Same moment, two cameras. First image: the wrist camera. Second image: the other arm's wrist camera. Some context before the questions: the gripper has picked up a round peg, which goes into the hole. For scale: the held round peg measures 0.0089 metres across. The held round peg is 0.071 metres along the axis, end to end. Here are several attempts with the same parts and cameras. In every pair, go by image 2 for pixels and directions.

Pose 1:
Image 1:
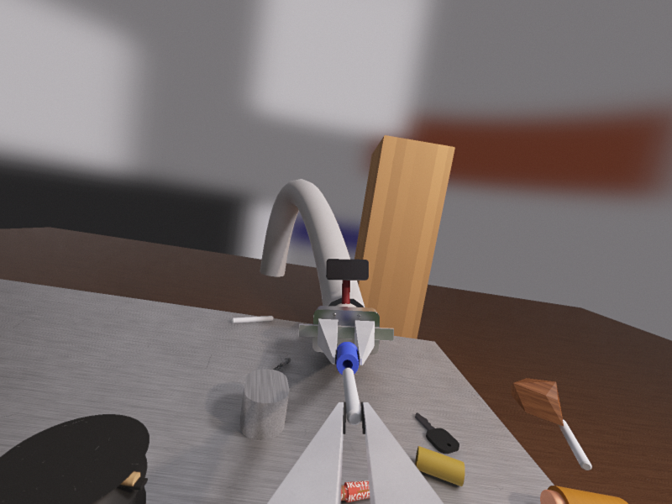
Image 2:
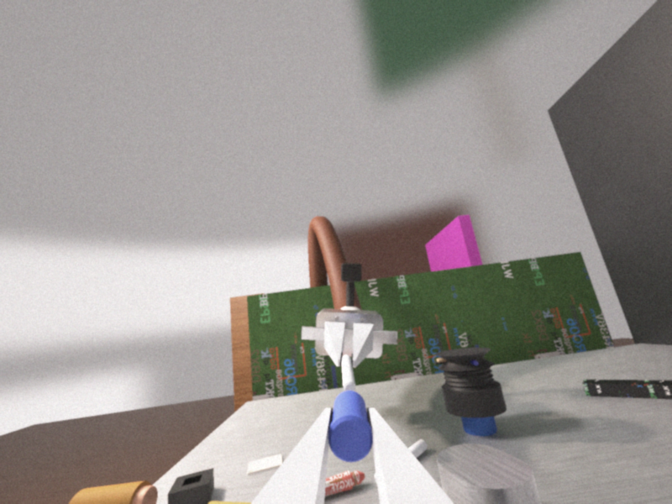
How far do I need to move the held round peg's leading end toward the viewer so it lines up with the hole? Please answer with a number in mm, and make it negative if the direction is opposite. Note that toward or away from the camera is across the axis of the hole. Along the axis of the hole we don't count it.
-1.7

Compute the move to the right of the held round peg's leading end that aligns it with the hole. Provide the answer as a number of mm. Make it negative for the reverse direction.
-0.2

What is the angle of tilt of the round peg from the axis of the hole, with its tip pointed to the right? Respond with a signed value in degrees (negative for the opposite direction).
2.1

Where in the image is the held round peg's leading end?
(349, 388)

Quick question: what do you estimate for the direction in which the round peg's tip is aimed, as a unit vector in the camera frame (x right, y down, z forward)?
[0.00, -0.07, -1.00]

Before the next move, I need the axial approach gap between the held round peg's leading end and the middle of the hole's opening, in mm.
24.6 mm

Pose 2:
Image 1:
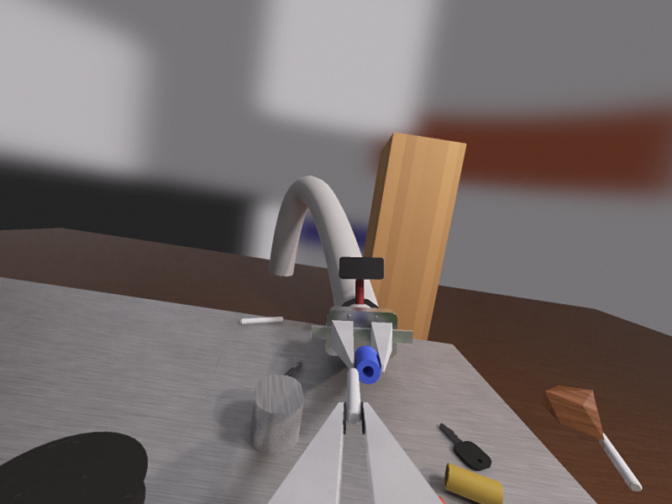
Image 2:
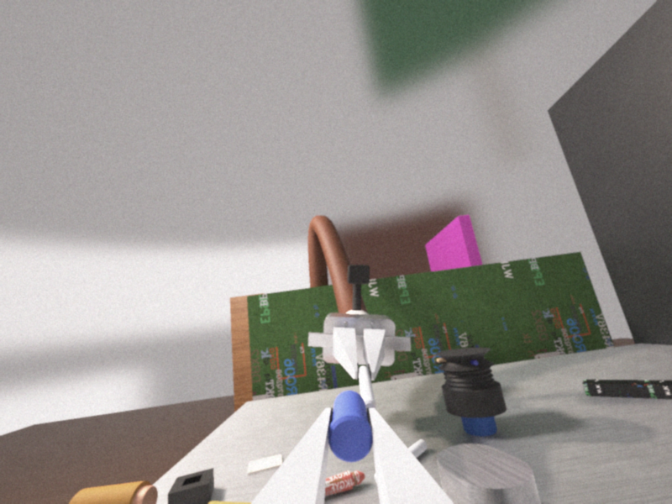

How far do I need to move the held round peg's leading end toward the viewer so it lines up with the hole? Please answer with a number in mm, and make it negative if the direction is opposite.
2.3

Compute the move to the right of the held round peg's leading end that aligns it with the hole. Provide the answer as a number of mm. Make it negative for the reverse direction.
-12.4

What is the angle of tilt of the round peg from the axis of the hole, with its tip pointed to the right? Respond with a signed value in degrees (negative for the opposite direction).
-0.2

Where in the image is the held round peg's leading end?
(369, 408)

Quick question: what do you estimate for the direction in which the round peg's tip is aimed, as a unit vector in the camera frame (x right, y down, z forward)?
[-0.04, -0.07, -1.00]

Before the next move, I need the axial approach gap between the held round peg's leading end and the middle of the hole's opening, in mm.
1.1 mm
